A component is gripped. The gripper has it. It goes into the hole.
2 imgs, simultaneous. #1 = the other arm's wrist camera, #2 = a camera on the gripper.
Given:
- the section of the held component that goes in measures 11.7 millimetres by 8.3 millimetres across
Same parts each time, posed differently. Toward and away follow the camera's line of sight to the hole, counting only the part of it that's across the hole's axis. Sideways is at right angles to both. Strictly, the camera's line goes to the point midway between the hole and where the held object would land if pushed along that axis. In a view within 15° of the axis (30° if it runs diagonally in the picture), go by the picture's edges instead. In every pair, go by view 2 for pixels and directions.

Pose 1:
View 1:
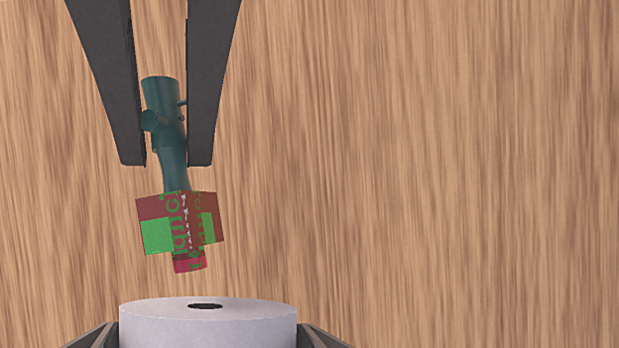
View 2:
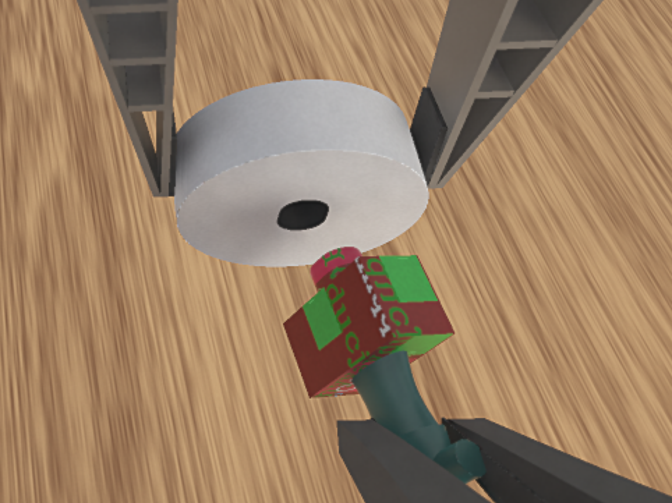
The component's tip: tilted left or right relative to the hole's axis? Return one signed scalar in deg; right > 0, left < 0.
-10

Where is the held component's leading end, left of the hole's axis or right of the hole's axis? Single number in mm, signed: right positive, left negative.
4.1

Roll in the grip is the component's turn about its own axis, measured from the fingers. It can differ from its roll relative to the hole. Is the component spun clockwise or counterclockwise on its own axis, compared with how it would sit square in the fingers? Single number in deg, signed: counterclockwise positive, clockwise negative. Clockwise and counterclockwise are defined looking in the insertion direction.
-21

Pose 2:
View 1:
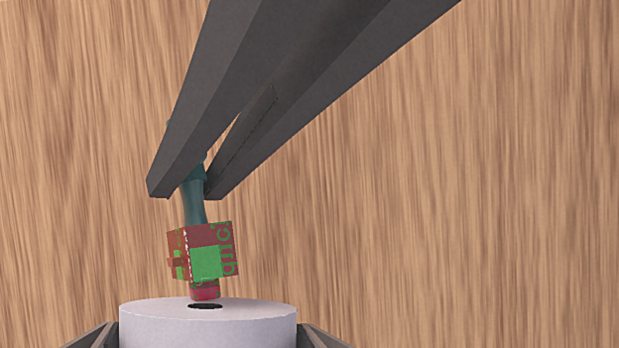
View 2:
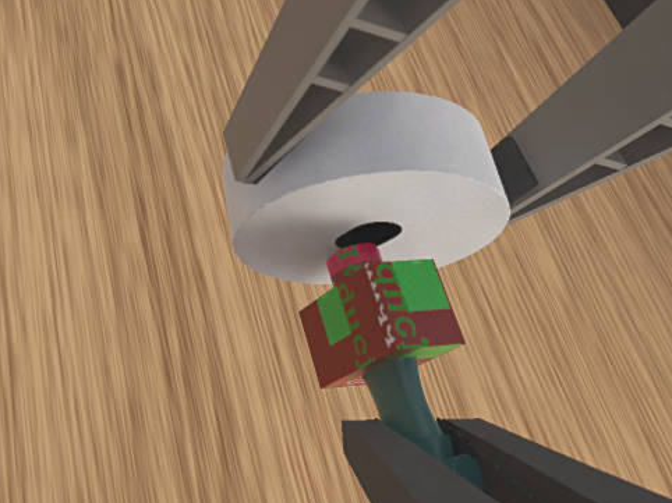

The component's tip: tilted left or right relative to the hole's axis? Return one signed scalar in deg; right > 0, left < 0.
-5

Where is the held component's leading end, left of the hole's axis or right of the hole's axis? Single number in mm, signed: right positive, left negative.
-3.8

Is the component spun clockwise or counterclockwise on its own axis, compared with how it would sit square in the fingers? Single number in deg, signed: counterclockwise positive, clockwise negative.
-15

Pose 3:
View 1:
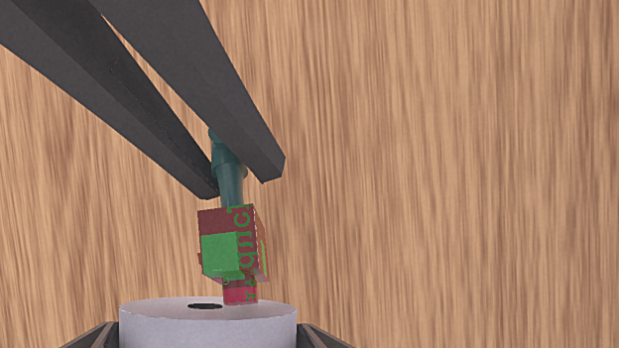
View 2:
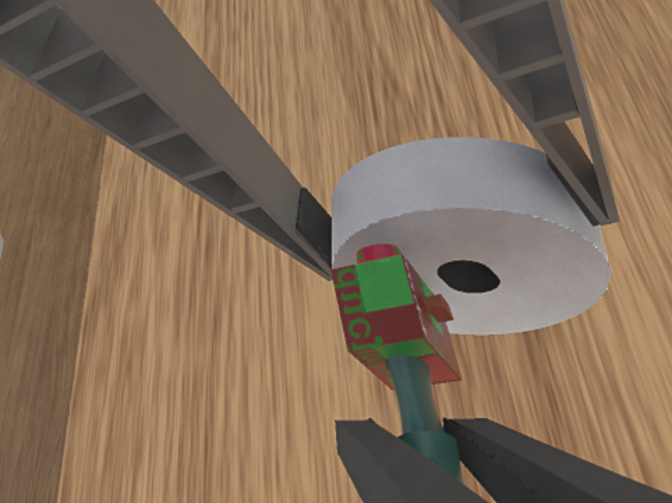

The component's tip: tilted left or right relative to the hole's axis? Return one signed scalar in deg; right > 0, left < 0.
-10

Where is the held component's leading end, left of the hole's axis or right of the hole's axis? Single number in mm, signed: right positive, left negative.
-15.6

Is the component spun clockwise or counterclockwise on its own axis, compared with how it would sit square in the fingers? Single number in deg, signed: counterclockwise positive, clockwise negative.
28

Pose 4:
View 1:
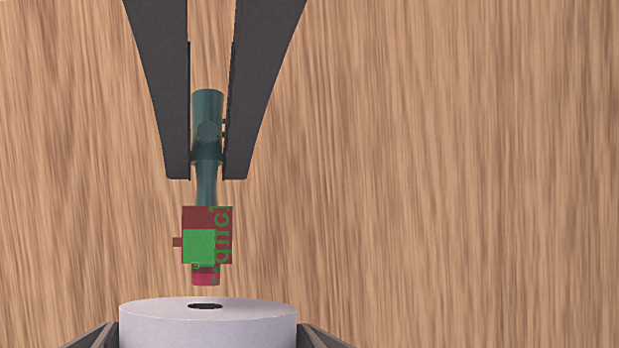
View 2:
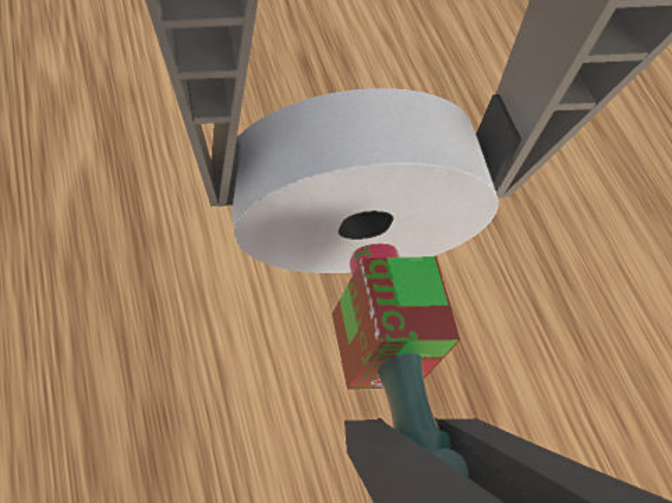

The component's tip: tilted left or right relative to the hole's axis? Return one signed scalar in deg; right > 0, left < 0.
0

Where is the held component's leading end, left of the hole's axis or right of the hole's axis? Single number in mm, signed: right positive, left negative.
0.0

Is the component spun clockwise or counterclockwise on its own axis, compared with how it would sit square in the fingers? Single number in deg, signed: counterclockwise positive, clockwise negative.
0

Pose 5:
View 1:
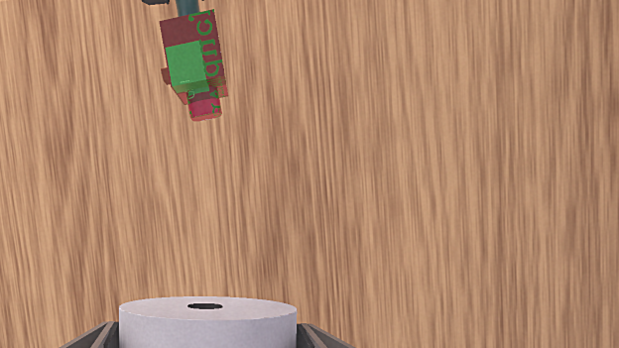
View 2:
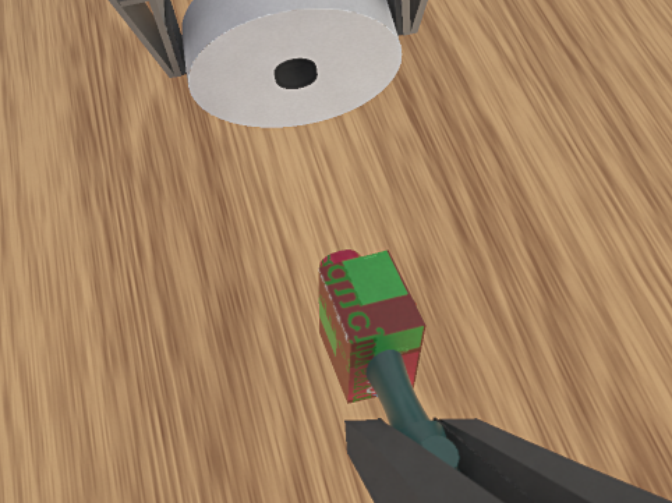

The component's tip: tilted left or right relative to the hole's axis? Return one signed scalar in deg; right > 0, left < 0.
-11

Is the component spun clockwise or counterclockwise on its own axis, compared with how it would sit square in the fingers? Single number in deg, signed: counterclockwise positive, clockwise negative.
9

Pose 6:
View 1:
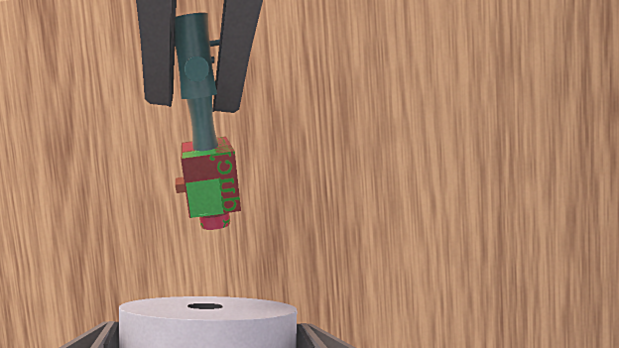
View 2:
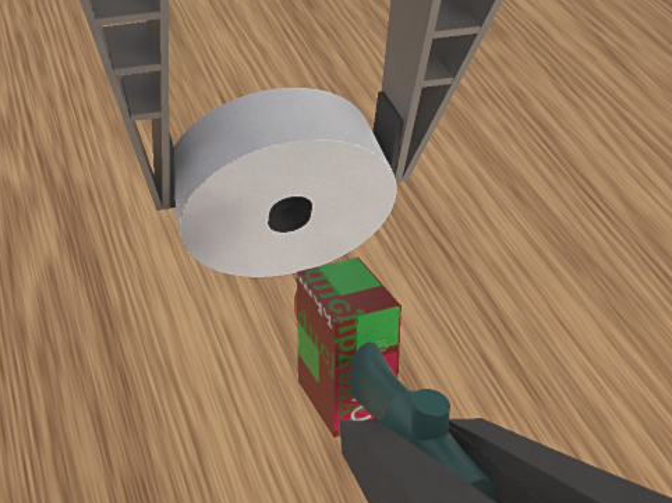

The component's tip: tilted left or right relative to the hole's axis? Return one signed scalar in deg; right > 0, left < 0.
-13

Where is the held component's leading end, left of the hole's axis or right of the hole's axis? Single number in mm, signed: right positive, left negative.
-1.8

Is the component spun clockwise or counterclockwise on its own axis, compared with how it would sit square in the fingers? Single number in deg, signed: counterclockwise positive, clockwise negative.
4
